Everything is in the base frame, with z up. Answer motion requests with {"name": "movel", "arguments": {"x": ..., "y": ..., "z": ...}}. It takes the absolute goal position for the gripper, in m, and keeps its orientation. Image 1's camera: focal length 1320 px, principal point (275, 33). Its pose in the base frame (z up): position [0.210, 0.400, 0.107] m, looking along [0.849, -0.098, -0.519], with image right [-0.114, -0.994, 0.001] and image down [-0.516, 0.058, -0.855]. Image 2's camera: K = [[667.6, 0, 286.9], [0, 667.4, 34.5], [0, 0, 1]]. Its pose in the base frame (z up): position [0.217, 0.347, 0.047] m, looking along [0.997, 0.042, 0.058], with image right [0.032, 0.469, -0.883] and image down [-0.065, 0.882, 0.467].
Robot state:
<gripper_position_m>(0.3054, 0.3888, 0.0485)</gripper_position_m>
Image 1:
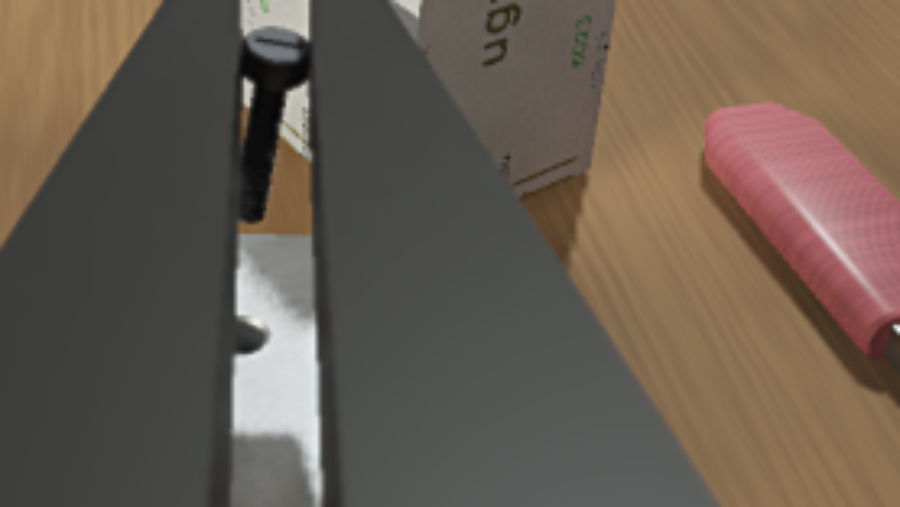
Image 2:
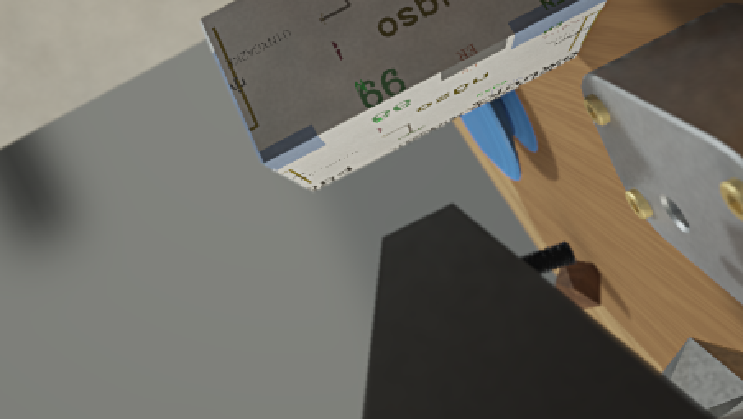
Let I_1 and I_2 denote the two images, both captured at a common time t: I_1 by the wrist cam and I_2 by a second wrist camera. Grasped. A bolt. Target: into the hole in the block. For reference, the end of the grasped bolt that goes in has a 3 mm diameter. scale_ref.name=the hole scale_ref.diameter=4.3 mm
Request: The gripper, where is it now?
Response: (0.3054, 0.3888, 0.0485)
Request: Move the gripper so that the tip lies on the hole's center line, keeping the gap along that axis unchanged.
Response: {"name": "movel", "arguments": {"x": 0.3042, "y": 0.3896, "z": 0.0485}}
